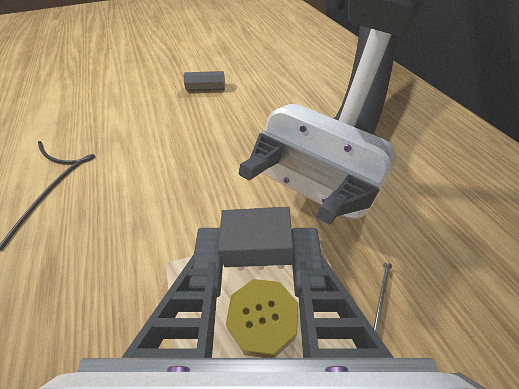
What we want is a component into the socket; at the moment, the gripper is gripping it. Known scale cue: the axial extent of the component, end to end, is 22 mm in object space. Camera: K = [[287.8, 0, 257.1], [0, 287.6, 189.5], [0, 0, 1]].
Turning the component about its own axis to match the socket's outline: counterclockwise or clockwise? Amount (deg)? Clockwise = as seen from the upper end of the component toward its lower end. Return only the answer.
15° counterclockwise

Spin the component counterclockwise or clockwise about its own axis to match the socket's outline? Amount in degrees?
15° counterclockwise

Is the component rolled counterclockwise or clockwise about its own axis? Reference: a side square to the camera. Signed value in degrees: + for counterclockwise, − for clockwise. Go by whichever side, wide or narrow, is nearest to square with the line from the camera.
-9

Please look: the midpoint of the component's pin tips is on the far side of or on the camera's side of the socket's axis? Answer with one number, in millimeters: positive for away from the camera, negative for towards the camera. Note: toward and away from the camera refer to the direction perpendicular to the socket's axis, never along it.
-0.4

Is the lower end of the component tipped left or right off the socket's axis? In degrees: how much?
4° right

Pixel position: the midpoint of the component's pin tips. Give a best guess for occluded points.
x=260, y=257

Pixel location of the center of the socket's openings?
x=260, y=314

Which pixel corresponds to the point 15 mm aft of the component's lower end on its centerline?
x=257, y=238

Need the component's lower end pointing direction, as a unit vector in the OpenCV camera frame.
[0.09, 0.64, 0.77]

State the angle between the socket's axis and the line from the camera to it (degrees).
17

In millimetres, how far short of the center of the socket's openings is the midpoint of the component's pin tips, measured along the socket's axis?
72.7 mm

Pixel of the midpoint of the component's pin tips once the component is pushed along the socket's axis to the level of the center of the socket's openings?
x=262, y=314
